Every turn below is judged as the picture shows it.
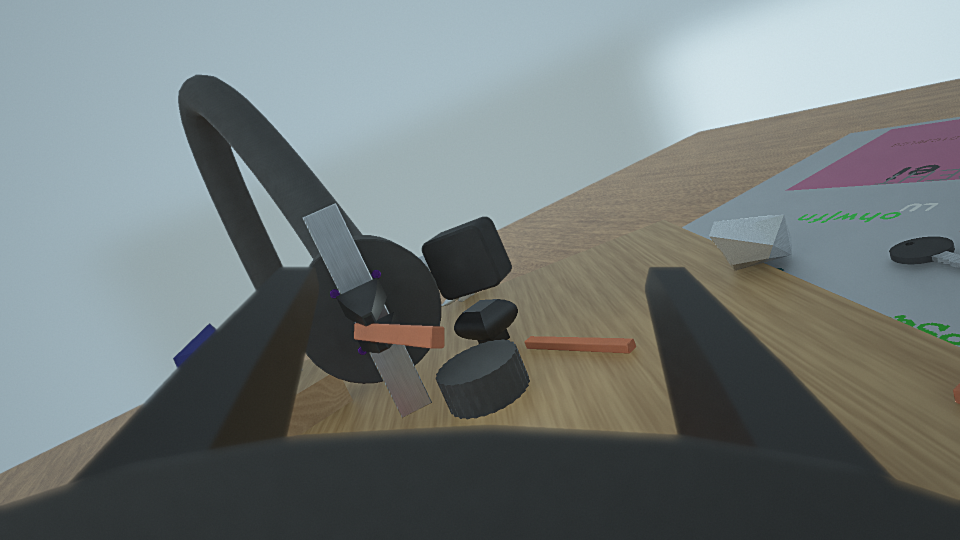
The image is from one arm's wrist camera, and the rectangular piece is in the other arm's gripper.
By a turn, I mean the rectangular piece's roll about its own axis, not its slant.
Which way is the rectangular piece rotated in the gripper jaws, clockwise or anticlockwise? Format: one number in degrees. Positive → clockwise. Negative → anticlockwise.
29.1
